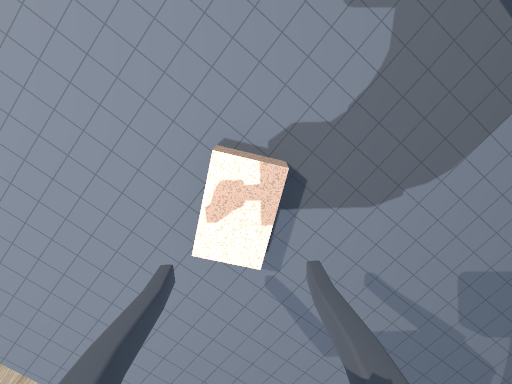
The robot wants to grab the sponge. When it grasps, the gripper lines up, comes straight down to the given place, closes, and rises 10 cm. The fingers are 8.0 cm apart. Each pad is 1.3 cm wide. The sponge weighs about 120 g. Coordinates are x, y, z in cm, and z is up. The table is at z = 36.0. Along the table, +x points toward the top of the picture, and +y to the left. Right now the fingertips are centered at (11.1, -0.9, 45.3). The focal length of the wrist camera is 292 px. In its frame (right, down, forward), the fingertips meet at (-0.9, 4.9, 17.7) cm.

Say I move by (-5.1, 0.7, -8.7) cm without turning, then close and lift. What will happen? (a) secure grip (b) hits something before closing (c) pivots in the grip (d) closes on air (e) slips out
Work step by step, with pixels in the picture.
Open fingertips: (194, 269) and (279, 266)
Their height above the table: 0.7 cm
Way in: clear.
Between the pads: nothing. They close 0.3 cm to the side of it.
Answer: d

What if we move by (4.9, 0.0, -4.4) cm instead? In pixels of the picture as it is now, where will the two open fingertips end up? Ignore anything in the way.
(184, 176) and (298, 173)

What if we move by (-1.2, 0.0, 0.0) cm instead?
(176, 291) and (305, 287)

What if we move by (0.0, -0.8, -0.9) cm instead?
(191, 265) and (316, 262)

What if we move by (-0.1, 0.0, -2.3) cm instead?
(183, 255) and (300, 252)

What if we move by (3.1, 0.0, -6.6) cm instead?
(192, 192) and (293, 190)

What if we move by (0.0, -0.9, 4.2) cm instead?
(171, 325) and (341, 320)

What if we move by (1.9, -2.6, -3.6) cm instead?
(222, 221) and (335, 218)

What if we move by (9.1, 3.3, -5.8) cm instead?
(137, 114) and (251, 112)
